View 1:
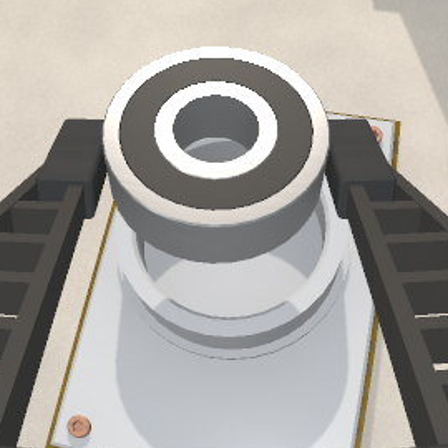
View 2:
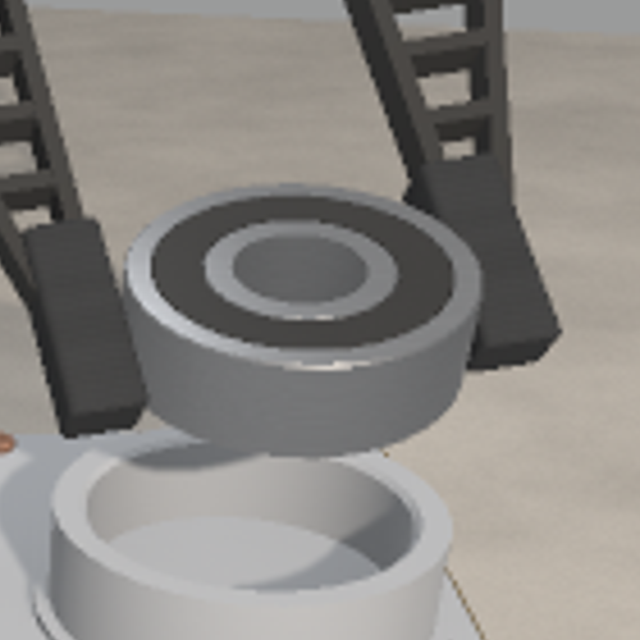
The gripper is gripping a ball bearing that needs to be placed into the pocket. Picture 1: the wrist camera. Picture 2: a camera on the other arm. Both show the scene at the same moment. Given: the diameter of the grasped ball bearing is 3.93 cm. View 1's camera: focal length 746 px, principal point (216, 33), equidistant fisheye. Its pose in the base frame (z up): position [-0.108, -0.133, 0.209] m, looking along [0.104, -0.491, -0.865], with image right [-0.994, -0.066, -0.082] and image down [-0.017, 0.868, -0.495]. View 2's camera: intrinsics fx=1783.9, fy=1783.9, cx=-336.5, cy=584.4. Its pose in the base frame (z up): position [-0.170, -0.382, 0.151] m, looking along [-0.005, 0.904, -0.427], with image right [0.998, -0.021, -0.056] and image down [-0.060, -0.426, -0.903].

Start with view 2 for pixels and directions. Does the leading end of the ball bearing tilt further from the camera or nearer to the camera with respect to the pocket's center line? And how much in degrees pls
10.8° further
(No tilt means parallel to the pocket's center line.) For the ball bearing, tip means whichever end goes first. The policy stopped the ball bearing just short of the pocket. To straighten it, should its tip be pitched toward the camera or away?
Its tip should be pitched toward the camera.
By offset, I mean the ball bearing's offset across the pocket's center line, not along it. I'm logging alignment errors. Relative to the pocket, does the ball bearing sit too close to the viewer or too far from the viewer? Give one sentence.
It sits too close to the viewer.
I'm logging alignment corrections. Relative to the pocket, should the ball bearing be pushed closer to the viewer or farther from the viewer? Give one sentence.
It should be pushed farther from the viewer.
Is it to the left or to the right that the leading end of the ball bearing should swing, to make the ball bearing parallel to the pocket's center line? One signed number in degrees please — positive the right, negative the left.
1.0
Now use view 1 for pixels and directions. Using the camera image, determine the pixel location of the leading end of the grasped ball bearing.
(216, 169)
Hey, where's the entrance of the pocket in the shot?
(230, 223)
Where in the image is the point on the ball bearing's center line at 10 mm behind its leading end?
(216, 136)
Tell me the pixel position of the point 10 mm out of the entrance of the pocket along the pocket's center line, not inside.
(227, 205)
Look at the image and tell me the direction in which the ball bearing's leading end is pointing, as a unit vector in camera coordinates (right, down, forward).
[0.00, 0.71, 0.70]
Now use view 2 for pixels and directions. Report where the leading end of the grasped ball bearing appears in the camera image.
(286, 357)
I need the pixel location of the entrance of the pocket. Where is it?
(246, 506)
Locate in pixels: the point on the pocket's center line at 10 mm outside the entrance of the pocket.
(255, 436)
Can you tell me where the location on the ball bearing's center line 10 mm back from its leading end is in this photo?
(296, 286)
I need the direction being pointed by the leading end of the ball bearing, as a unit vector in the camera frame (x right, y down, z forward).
[0.11, 0.74, 0.66]
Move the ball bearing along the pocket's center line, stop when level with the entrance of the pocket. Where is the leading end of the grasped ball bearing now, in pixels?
(267, 515)
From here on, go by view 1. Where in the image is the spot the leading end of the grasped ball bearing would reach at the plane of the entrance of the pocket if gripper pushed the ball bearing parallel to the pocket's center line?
(222, 212)
